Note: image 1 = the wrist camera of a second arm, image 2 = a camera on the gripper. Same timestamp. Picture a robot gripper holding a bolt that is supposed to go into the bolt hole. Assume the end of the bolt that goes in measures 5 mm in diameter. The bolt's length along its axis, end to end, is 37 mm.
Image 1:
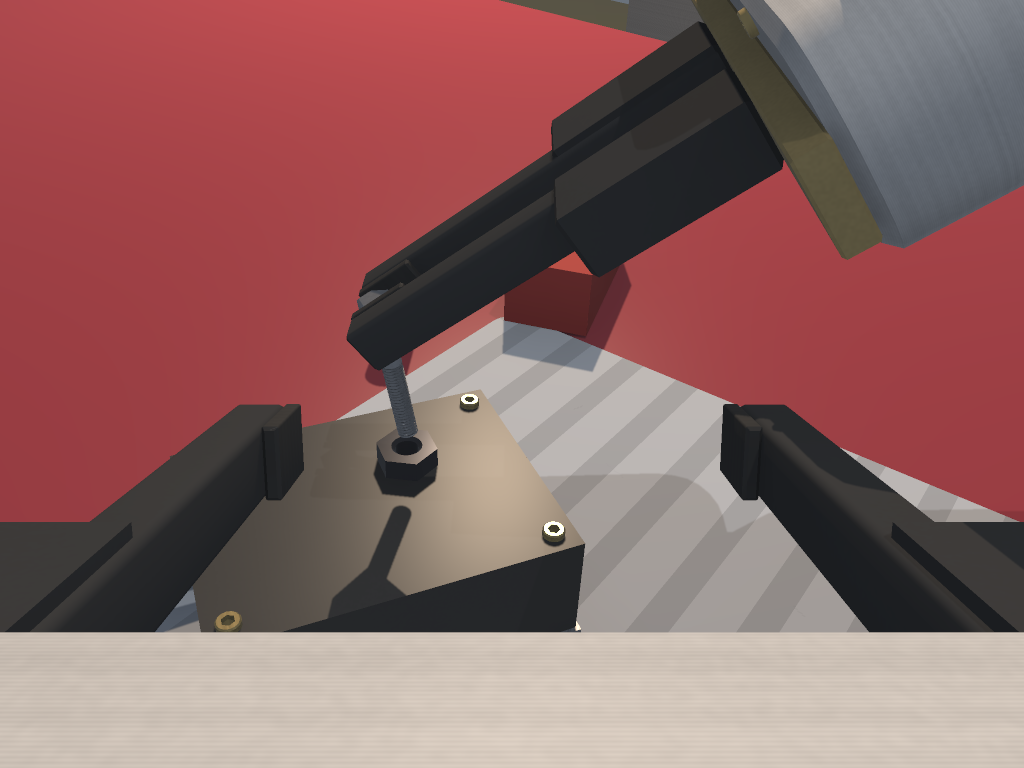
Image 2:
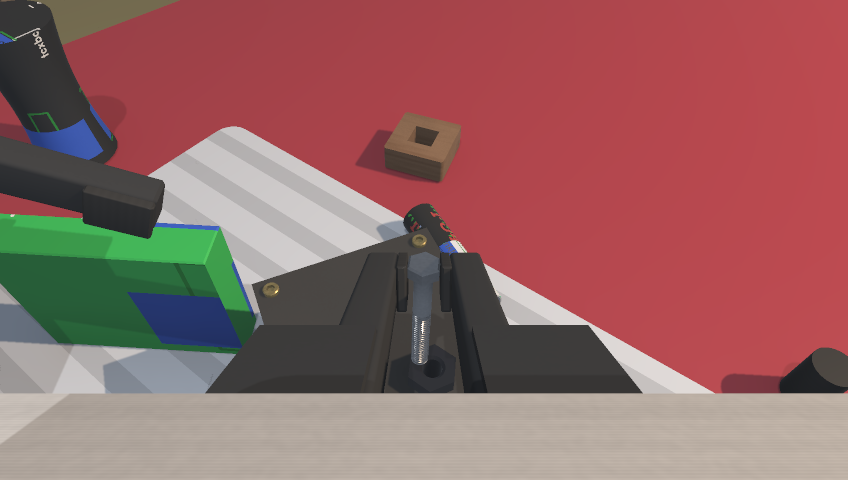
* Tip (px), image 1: (408, 432)
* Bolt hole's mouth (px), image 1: (406, 445)
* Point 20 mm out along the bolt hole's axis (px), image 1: (404, 379)
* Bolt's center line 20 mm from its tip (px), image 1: (391, 363)
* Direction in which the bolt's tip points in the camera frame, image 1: [0.13, 0.82, 0.55]
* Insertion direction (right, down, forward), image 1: [-0.04, 0.82, 0.57]
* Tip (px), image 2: (419, 358)
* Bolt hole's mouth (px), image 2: (432, 367)
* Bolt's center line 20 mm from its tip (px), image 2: (421, 310)
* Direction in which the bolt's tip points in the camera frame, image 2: [-0.04, 0.76, 0.65]
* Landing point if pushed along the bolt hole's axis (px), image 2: (419, 370)
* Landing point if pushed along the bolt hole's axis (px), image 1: (409, 455)

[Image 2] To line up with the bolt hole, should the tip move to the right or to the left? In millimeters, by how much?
3.9 mm right

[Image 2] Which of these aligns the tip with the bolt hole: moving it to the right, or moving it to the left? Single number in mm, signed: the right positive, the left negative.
3.9

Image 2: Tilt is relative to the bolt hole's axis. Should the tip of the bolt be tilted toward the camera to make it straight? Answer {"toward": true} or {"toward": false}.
{"toward": false}

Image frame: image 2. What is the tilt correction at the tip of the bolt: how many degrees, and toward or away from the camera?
9.4° away from the camera

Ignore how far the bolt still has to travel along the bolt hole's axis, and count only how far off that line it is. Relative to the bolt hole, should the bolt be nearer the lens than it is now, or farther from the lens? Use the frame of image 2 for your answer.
Farther

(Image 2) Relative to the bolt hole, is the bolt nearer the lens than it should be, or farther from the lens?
Nearer

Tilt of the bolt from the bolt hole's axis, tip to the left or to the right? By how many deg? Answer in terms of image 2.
0.2° left

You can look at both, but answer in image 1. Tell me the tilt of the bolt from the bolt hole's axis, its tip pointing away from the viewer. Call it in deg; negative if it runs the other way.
-2.0

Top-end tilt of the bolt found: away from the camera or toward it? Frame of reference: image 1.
The top end is tilted 2.0° away from the camera.
